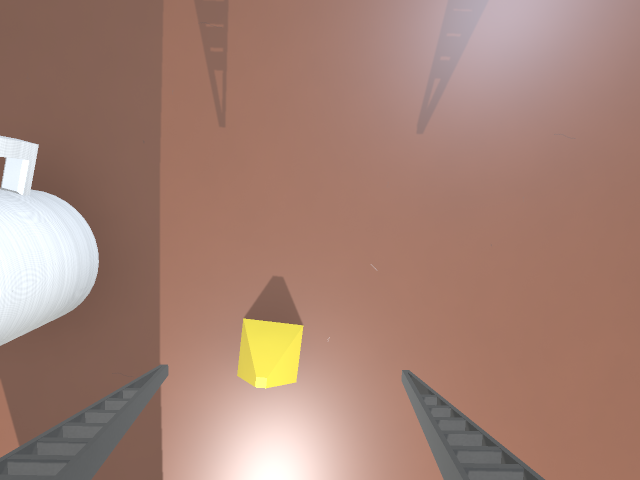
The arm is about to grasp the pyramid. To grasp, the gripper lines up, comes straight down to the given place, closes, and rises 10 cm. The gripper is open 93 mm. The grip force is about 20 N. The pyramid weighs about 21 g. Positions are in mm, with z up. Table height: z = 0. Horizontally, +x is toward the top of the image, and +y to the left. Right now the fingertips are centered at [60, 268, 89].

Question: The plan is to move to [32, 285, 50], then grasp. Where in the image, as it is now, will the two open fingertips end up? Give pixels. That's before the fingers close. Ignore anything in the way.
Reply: [163, 389] and [348, 393]

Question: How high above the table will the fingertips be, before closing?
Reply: 50 mm

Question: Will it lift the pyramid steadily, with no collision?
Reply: No.

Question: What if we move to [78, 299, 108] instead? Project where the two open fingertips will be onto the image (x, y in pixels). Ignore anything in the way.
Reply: [55, 346] and [326, 353]

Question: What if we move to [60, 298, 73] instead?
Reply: [110, 354] and [324, 359]
